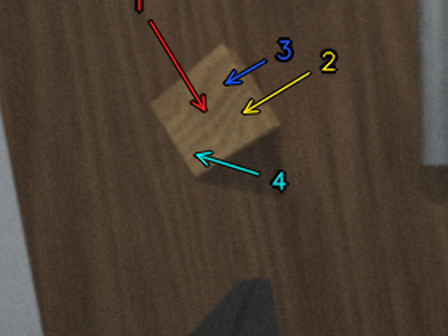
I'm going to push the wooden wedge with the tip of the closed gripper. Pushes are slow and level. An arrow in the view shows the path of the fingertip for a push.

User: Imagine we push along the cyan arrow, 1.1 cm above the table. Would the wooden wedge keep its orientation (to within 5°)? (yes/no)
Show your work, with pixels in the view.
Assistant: The push goes from (258, 174) to (196, 155).
In the view, it goes mostly left.
The center of mass is at (223, 107).
The push's line passes below the center of mass.
Pushing left, below the center of mass, turns it clockwise.
Answer: no
